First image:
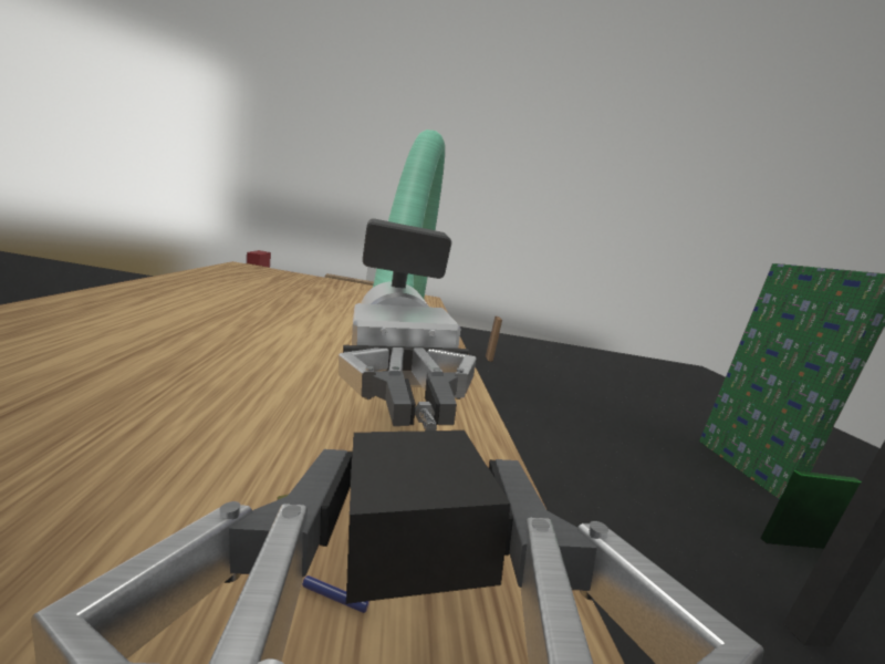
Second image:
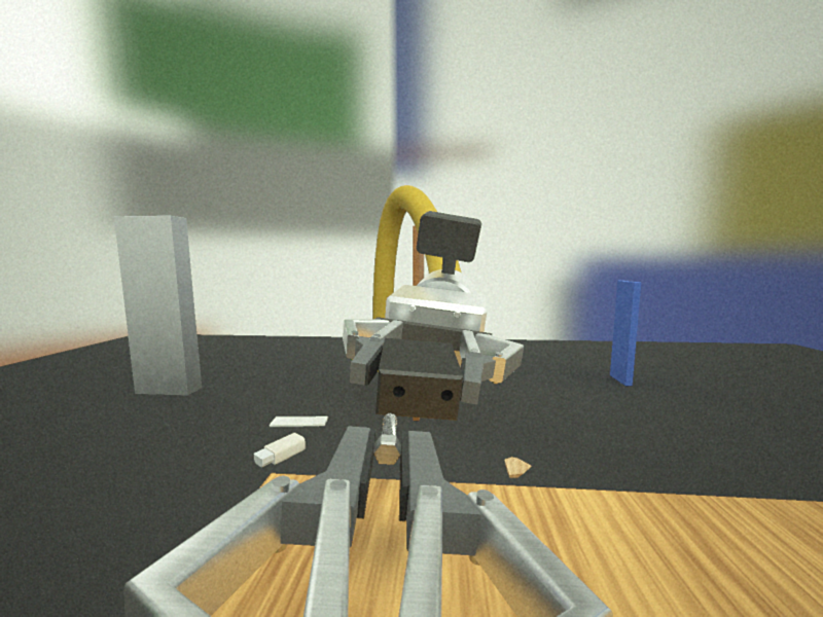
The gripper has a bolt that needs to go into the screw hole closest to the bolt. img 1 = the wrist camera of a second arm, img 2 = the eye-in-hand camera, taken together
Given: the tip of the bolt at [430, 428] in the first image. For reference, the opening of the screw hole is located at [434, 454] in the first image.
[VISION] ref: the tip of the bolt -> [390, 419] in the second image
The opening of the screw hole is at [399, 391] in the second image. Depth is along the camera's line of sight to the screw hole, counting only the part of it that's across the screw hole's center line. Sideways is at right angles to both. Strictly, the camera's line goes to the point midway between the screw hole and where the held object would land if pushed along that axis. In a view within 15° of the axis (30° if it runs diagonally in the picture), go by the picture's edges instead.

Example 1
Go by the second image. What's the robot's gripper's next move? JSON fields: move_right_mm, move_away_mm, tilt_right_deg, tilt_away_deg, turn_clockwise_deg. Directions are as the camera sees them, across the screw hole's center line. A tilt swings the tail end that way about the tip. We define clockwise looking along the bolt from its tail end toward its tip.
{"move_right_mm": 3.2, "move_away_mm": -0.3, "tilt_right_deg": 0, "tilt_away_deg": 0, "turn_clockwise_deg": 0}
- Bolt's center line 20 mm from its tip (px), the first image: [423, 411]
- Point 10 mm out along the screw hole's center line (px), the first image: [429, 442]
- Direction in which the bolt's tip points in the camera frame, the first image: [0.21, 0.17, -0.96]
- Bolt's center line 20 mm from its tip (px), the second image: [387, 449]
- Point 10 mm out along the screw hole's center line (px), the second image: [398, 401]
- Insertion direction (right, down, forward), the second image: [-0.01, -0.25, 0.97]
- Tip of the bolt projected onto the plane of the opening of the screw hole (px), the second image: [392, 391]
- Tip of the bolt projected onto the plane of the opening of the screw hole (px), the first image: [442, 454]
